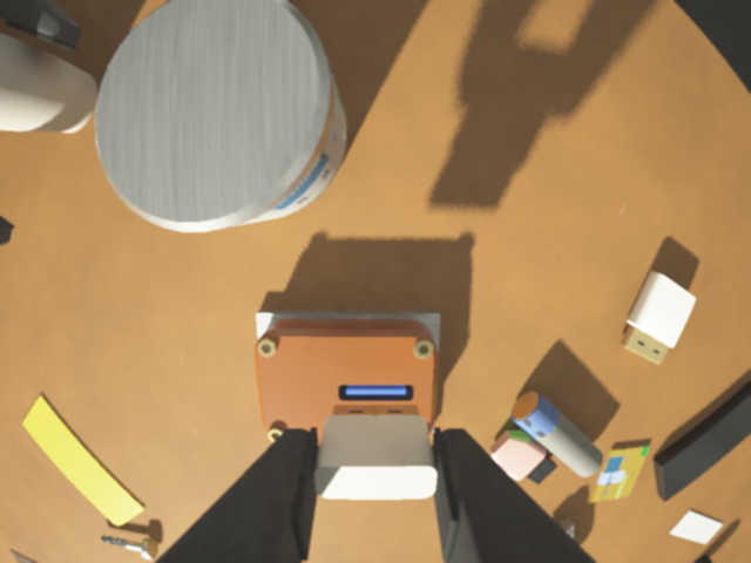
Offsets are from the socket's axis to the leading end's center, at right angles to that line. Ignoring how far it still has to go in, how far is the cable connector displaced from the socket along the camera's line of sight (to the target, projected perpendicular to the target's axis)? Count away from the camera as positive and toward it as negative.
-3 mm

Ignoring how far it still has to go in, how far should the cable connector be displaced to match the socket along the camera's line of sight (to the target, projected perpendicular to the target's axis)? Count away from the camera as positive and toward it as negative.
+3 mm
